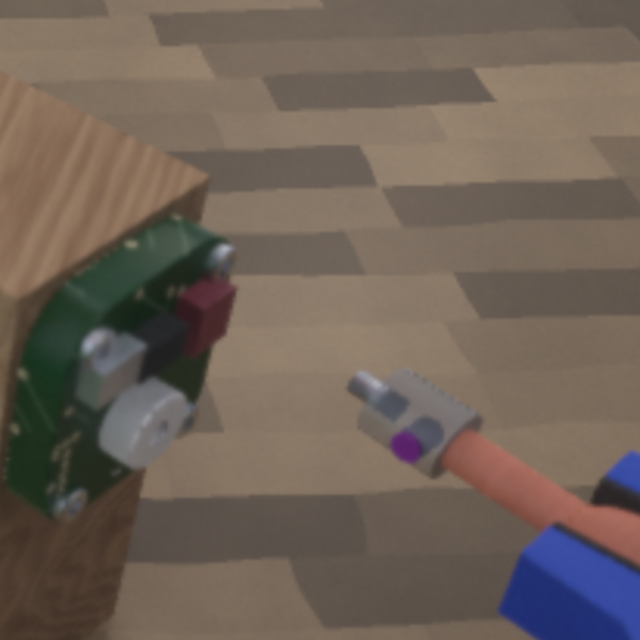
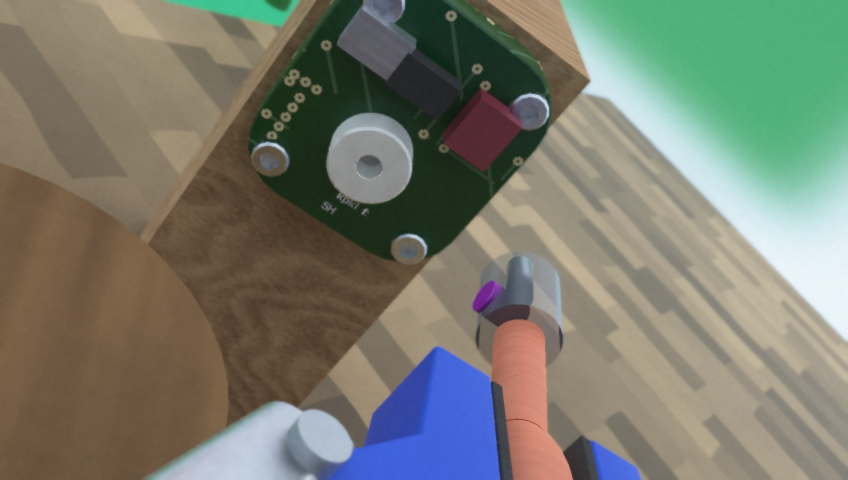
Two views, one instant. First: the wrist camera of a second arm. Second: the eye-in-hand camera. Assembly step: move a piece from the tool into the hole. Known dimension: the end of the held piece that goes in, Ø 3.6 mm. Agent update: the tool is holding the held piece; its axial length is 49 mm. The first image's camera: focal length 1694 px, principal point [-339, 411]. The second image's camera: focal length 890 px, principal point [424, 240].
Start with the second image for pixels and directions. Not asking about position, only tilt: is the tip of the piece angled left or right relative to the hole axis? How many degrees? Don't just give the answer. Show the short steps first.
Tip at [519, 266]
30 mm back along its center line: [518, 414]
If it were straight, that would be at [539, 413]
The difference has a component of 21.1 px left
At about 9.08 px/mm, that's 21.1 / 9.08 = 2.3 mm
Its back end leans asin(2.3 / 30) = 4° that way, so its tip points right
Answer: right, 4°
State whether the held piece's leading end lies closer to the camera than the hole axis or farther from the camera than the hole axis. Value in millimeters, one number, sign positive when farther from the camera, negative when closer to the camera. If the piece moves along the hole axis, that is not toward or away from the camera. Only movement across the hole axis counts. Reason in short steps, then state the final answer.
The second image: tip at [519, 266], hole at [369, 167]
The first image: tip at [355, 380], hole at [159, 432]
Let g be the gap along the axis, d the offset away from the second image's camera, and s the offset to the right in the second image
s ≈ 21.9 mm
In the second image it looks 10.1 mm out along the axis: 0.45 g + 0.88 d - 0.16 s = 10.1
In the first image it looks 18.4 mm out along the axis: 0.93 g + 0.36 d + 0.04 s = 18.4
Solving: g = 16.0 mm, d = 7.3 mm
Answer: 7.3
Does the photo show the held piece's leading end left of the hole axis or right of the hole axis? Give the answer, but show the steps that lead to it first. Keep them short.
Tip at [519, 266], hole at [369, 167]
Gap along the axis ≈ 15.9 mm
Pushed straight in, it lands at [512, 211]
Its miss has a component of 143.7 px right
Scale that way ≈ 6.55 px/mm
Offset = 143.7 / 6.55 = 21.9 mm
Answer: right
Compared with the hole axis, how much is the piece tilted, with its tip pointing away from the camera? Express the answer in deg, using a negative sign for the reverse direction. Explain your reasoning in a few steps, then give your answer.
If it were straight, the piece would be seen about 33° from end-on
It's seen about 33° from end-on
Its back end leans 33 - 33 = 0°
Answer: 0
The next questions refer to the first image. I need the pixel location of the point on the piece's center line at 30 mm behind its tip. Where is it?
[543, 505]
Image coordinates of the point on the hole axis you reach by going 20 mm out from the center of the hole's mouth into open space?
[277, 505]
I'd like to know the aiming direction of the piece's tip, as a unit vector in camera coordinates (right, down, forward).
[-0.60, -0.56, 0.57]
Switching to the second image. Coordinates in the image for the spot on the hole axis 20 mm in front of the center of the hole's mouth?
[357, 234]
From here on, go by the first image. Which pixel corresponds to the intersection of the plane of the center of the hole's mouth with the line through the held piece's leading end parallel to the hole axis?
[260, 328]
